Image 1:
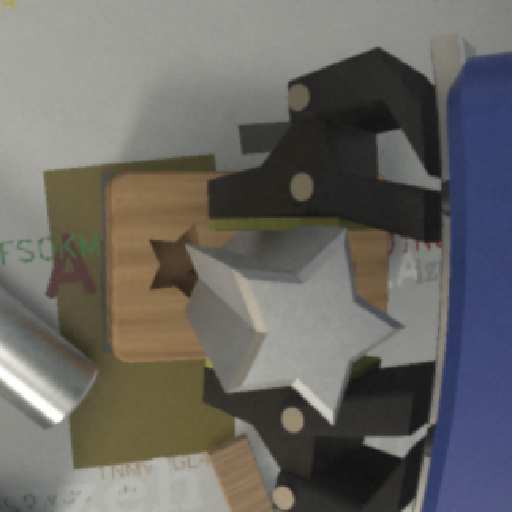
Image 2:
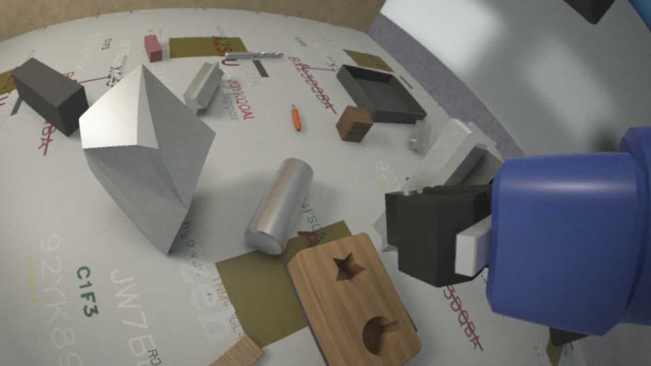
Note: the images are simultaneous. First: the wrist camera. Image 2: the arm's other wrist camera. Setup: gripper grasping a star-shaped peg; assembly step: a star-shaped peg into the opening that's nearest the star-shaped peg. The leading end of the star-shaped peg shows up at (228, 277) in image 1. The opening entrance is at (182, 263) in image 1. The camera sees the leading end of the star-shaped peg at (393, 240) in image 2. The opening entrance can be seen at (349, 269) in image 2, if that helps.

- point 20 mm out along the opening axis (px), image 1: (197, 268)
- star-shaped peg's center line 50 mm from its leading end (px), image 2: (449, 177)
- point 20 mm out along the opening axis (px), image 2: (363, 260)
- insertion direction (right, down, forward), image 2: [-0.39, 0.56, 0.73]
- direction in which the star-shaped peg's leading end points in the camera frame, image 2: [-0.32, 0.67, 0.66]
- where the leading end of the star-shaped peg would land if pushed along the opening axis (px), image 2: (348, 269)
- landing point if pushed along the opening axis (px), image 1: (182, 263)
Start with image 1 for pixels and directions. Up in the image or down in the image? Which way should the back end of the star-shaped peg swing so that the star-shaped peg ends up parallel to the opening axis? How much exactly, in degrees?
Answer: up, 1 degree
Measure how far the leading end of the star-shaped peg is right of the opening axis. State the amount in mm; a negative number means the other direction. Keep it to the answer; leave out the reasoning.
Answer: 0
